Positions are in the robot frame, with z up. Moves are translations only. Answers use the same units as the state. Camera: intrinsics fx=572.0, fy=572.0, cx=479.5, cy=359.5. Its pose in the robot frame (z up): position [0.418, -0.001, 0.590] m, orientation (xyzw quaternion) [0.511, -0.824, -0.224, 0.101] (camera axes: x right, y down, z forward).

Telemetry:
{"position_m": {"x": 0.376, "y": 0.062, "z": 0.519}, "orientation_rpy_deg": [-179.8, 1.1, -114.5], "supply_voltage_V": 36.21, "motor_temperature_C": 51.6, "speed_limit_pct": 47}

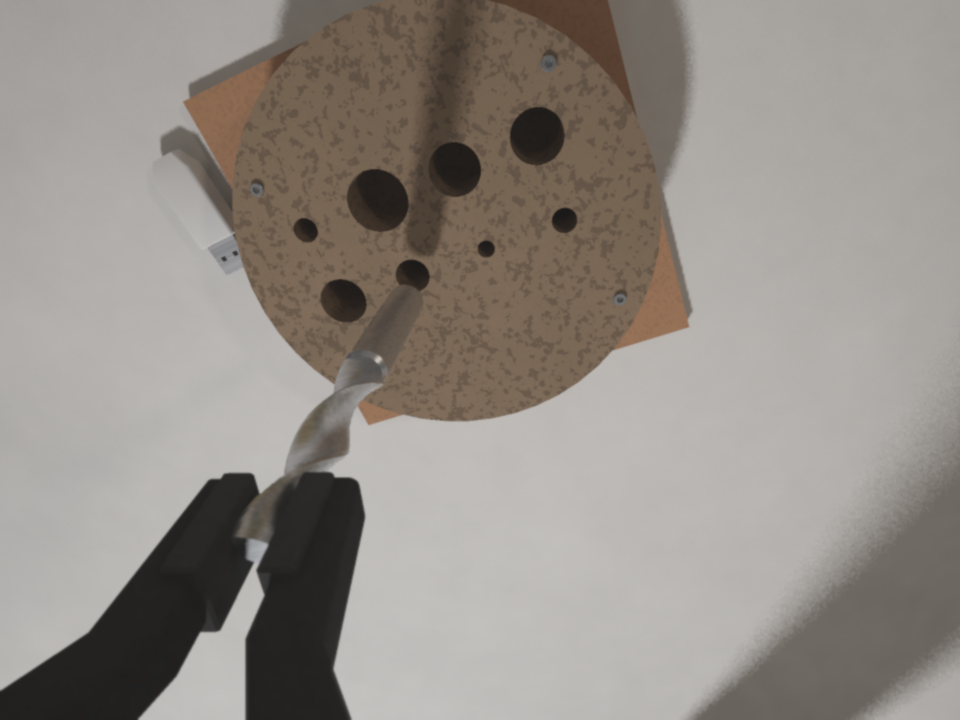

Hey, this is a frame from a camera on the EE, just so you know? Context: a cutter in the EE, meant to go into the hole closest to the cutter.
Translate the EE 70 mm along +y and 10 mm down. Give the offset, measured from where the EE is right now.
{"x": 0.000, "y": 0.070, "z": -0.010}
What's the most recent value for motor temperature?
51.6 C
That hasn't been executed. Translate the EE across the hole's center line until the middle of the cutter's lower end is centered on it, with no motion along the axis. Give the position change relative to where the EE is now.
{"x": 0.003, "y": -0.001, "z": 0.000}
